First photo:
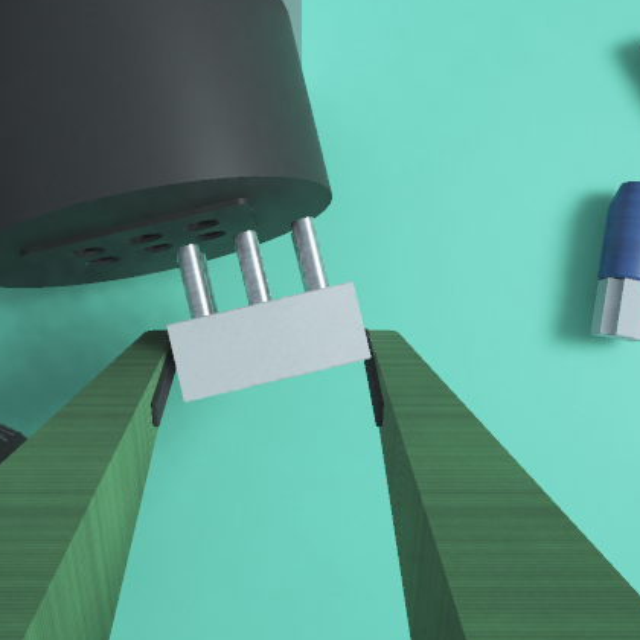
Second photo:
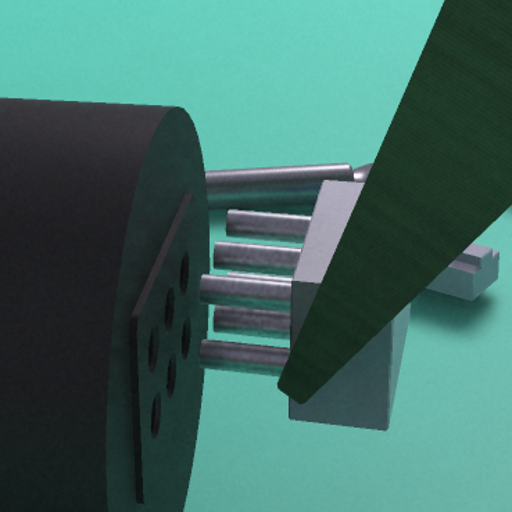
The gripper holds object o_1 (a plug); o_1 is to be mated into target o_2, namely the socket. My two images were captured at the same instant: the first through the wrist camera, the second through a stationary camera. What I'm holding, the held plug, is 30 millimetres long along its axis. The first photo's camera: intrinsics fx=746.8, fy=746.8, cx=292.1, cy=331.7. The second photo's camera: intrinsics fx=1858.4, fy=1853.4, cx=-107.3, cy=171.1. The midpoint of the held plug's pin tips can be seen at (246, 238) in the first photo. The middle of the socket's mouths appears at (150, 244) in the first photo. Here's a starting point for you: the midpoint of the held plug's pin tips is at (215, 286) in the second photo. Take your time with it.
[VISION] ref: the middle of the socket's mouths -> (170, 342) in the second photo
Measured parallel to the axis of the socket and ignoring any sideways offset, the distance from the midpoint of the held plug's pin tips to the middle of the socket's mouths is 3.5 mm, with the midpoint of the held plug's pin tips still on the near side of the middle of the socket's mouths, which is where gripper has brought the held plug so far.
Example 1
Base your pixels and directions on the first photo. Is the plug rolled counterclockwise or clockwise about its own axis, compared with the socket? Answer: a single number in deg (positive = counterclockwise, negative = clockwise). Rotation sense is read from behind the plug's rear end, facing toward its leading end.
-0.8

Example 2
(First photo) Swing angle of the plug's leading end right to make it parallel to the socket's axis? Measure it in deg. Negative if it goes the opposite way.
0.1

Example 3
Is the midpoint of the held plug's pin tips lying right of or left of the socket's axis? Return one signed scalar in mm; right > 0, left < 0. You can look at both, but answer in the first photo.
20

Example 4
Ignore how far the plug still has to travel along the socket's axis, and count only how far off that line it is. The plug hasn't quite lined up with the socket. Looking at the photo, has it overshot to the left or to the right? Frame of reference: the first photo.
It has overshot to the right.

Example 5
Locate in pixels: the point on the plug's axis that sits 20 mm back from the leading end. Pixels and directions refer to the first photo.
(267, 331)

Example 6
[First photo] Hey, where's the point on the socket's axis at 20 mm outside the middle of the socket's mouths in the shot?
(171, 336)

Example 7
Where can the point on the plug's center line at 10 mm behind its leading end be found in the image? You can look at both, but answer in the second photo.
(275, 292)

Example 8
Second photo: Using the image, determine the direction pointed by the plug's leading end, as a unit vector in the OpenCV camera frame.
[-0.94, -0.08, 0.33]

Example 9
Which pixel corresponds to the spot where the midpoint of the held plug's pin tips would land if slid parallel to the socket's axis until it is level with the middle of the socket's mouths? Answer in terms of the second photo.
(194, 285)

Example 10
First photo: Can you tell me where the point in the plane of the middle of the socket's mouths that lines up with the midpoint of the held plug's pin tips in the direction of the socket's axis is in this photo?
(242, 222)

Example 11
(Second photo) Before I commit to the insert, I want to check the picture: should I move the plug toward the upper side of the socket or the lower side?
Move it toward the lower side in the picture.
